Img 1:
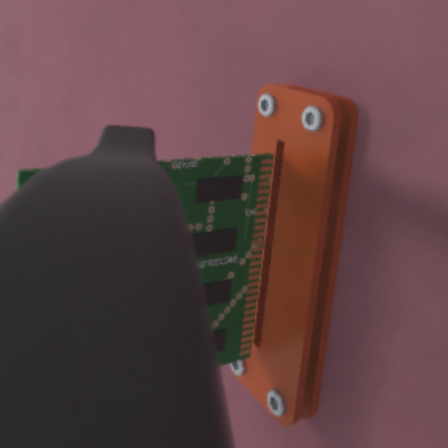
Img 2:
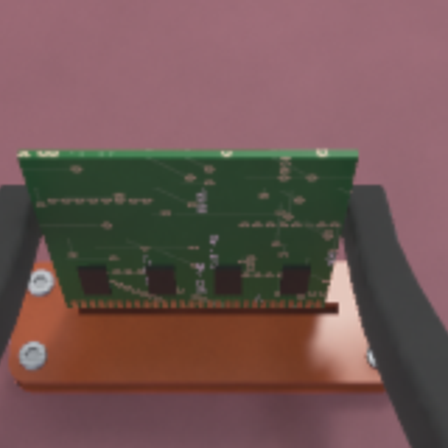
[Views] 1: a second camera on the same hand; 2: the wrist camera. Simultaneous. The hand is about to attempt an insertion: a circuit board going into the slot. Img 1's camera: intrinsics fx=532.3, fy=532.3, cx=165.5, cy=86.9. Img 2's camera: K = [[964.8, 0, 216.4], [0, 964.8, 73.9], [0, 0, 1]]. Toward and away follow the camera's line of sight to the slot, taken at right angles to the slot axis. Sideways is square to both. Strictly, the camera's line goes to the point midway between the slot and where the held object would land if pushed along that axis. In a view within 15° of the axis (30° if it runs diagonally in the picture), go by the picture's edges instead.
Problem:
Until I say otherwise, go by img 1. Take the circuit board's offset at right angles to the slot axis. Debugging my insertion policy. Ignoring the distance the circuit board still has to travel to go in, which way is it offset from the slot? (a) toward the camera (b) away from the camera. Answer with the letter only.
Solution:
b
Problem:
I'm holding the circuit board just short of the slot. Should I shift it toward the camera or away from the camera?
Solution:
I should shift it toward the camera.
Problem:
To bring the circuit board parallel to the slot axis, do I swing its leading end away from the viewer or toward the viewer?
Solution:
away
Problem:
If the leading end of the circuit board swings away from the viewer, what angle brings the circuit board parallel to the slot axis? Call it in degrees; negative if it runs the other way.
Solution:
+2.0
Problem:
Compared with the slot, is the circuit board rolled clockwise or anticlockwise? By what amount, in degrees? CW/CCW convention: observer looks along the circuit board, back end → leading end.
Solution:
0.0°
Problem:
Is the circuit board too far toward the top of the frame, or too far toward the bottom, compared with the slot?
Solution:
Too far toward the bottom
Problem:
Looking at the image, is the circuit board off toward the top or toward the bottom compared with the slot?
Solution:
It's off toward the bottom of the image.
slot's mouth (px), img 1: [268, 246]
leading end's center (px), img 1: [260, 257]
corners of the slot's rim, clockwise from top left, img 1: [277, 139], [284, 141], [259, 349], [253, 343]
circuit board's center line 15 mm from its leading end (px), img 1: [213, 266]
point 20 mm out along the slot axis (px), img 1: [207, 258]
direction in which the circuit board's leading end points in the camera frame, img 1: [0.88, 0.01, 0.47]
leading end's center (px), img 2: [195, 305]
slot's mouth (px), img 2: [208, 308]
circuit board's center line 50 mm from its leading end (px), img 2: [190, 197]
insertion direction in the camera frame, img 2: [0.00, 0.55, 0.83]
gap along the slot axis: 2 mm
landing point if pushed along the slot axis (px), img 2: [196, 308]
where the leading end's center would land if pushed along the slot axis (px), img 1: [267, 256]
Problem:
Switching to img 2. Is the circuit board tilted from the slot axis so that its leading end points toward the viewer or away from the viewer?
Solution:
toward
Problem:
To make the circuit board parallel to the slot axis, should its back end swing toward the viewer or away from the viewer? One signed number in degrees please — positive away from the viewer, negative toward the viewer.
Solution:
-2.2
